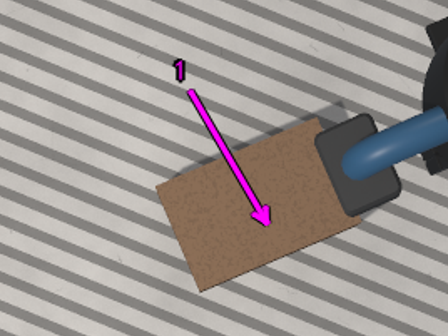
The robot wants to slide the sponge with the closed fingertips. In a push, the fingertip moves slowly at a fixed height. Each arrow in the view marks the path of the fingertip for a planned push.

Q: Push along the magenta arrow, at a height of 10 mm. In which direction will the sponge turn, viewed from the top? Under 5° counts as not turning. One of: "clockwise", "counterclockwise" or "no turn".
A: no turn
